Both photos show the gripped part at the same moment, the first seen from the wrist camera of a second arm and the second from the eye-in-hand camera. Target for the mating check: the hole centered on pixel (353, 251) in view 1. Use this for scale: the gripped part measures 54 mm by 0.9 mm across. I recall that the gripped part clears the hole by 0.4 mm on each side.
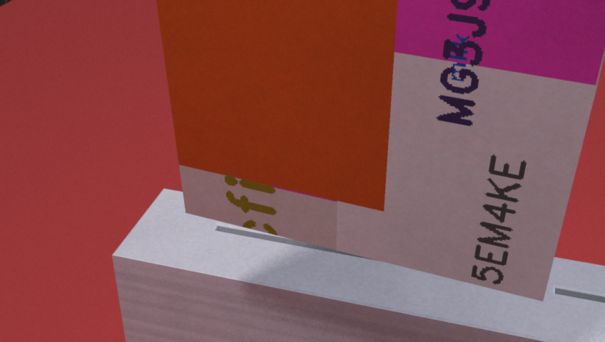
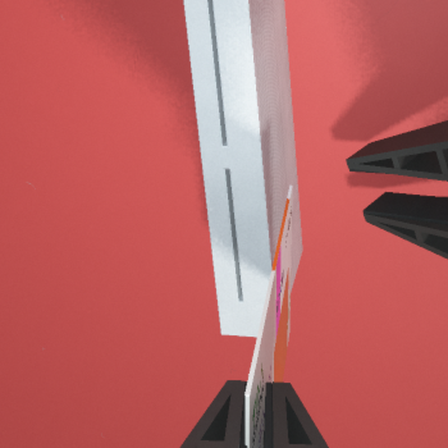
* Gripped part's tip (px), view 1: (352, 253)
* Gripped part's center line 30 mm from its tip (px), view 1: (359, 72)
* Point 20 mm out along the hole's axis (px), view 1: (358, 161)
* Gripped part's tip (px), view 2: (289, 260)
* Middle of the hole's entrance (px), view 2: (233, 237)
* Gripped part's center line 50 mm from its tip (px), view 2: (270, 372)
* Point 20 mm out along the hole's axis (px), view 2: (218, 268)
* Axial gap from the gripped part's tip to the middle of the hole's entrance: 20 mm
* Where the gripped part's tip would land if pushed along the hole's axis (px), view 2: (299, 229)
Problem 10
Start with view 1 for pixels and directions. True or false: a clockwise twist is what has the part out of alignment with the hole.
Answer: True
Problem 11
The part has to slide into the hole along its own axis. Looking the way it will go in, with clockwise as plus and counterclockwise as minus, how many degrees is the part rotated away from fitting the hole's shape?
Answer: +5°
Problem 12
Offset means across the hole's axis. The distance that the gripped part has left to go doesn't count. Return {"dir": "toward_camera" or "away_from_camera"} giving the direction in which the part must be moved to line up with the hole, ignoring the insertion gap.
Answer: {"dir": "away_from_camera"}
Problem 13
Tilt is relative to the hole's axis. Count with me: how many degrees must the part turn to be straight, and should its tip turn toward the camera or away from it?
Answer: 4 degrees, toward the camera.
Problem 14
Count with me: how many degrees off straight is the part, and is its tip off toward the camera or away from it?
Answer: 4 degrees, away from the camera.
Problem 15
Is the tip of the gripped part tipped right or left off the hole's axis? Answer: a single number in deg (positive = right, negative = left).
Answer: 1
